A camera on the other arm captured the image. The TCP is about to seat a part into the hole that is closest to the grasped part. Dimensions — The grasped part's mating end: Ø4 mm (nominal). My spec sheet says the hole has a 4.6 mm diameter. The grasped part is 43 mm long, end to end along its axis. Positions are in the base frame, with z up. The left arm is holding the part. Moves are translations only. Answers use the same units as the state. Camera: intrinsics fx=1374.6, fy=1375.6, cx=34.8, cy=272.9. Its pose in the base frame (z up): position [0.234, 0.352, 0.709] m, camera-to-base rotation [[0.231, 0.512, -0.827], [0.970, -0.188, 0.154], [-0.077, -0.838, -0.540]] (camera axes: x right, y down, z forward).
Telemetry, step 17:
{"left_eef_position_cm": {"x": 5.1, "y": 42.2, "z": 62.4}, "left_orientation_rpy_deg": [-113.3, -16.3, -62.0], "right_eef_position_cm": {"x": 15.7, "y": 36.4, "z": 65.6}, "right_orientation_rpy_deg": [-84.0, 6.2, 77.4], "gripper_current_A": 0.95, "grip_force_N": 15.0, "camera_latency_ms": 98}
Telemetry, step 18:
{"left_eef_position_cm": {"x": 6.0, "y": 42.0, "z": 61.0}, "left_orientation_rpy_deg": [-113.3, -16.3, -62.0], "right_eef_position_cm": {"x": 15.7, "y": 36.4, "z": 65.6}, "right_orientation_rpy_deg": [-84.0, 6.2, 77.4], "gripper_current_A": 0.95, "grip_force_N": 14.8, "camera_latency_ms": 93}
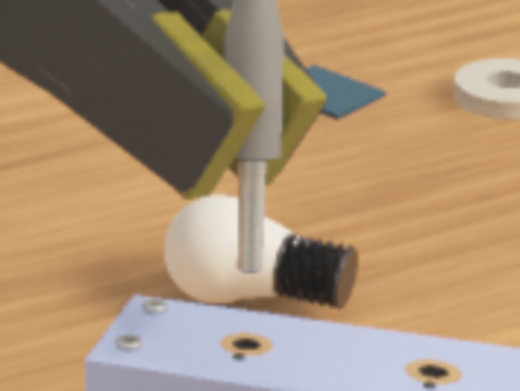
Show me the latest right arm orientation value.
[-84.0, 6.2, 77.4]
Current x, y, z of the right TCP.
{"x": 15.7, "y": 36.4, "z": 65.6}
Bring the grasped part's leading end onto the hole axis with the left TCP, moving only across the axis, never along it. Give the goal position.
{"x": 6.0, "y": 42.0, "z": 61.0}
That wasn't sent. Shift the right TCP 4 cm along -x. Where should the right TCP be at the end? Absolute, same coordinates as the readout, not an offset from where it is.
{"x": 11.7, "y": 36.4, "z": 65.6}
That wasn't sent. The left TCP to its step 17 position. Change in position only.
{"x": -0.9, "y": 0.2, "z": 1.4}
